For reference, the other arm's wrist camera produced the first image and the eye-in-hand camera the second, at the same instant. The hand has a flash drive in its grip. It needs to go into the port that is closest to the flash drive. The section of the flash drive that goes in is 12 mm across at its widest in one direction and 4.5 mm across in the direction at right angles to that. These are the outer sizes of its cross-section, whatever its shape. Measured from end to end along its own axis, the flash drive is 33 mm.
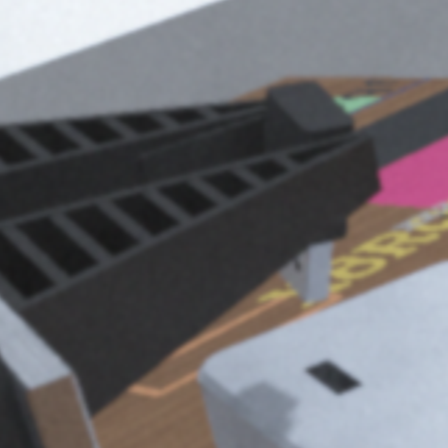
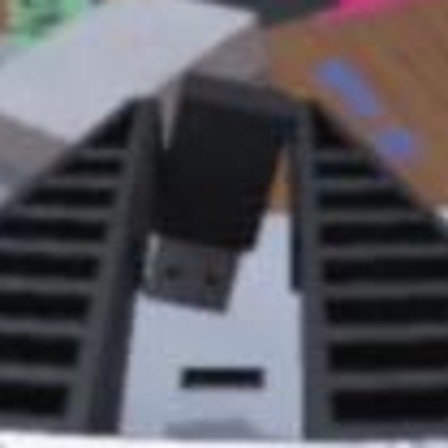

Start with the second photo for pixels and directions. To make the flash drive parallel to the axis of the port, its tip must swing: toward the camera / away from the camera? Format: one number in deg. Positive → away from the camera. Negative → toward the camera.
8

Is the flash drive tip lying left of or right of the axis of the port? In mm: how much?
Left, 4.8 mm

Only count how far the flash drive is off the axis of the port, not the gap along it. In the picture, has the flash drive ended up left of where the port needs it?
Yes

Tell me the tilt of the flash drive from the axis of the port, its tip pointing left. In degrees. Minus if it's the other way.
14
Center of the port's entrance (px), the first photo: (333, 377)
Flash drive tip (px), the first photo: (300, 282)
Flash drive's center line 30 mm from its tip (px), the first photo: (309, 124)
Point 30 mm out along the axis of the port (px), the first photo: (299, 218)
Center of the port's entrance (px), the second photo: (222, 378)
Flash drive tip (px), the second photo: (185, 300)
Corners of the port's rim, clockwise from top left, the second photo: (180, 367), (264, 366), (265, 390), (179, 391)
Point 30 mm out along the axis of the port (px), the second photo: (216, 227)
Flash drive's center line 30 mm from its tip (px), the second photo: (231, 116)
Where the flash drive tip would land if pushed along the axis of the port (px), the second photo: (190, 379)
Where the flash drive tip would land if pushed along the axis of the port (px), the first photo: (319, 367)

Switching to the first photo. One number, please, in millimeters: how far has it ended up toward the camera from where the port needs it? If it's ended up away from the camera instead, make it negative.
-4.4 mm

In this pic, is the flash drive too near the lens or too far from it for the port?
Too far
